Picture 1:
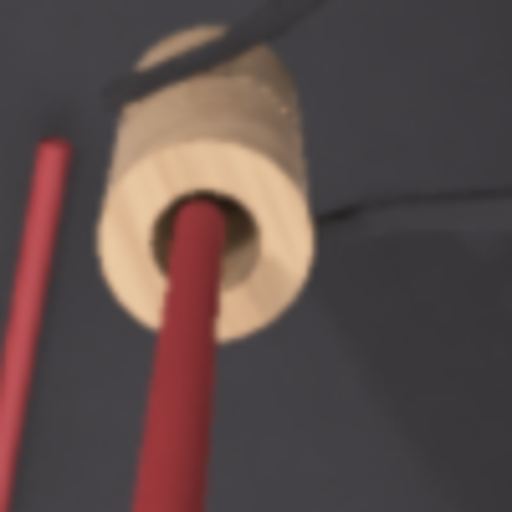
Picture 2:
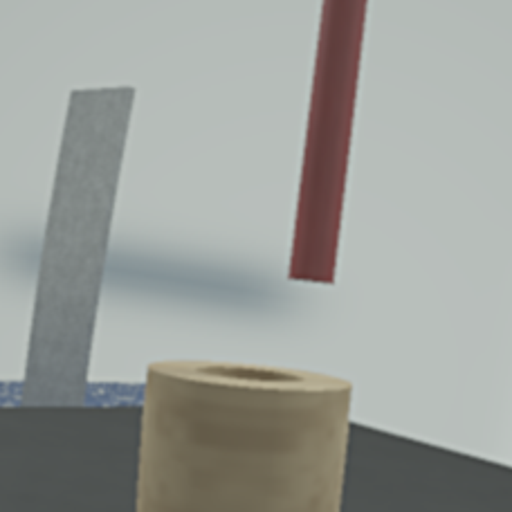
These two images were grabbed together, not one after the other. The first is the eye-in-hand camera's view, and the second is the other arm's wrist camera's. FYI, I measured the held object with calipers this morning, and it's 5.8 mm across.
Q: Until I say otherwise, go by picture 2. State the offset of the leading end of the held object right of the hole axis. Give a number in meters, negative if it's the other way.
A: 0.0065

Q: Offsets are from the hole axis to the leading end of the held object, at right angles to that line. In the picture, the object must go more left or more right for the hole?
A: More left

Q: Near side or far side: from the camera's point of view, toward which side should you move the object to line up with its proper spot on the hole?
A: Far side

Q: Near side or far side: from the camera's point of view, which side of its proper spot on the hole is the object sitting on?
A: Near side
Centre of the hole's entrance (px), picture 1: (205, 243)
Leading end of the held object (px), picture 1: (200, 225)
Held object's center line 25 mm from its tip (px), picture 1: (191, 302)
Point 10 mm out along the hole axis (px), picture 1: (204, 272)
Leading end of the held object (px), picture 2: (310, 281)
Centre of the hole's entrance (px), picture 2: (250, 373)
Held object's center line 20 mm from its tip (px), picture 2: (330, 123)
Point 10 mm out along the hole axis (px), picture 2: (257, 295)
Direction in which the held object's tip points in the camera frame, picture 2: [-0.12, 0.99, 0.08]
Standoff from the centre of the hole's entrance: 0.0123 m
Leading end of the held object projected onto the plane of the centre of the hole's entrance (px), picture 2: (300, 380)
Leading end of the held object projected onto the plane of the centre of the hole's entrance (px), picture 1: (202, 191)
